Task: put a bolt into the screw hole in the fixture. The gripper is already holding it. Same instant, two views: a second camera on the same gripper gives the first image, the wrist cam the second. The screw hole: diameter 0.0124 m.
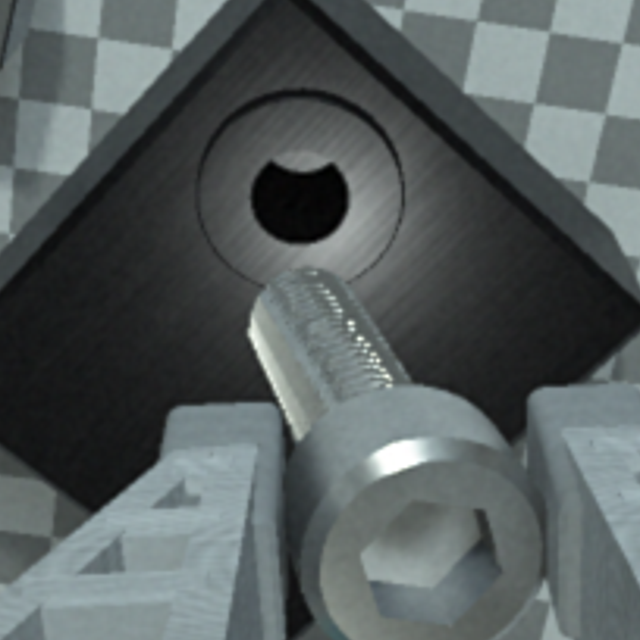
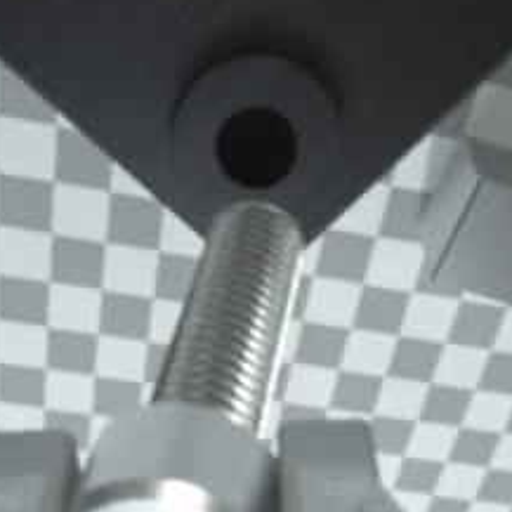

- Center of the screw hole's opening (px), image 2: [256, 148]
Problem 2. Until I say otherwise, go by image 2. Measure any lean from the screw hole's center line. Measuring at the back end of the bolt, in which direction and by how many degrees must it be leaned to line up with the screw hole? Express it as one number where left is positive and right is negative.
-11°
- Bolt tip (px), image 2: [257, 242]
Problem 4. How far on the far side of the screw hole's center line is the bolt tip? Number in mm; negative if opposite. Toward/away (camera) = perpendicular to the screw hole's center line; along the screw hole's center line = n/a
-1.7
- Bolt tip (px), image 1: [304, 319]
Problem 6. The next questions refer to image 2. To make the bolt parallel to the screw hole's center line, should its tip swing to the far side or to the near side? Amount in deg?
Far side, 4°
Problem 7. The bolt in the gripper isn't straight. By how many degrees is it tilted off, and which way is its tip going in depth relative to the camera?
4°, tip toward the camera
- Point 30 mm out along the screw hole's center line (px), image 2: [262, 242]
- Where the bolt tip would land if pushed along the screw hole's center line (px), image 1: [306, 211]
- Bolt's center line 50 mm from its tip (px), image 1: [420, 540]
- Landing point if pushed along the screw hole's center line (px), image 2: [251, 137]
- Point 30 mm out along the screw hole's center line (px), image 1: [297, 292]
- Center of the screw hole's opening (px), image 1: [300, 198]
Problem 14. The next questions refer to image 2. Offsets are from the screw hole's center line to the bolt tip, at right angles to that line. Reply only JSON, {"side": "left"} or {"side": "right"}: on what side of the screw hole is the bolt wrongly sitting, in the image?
{"side": "left"}
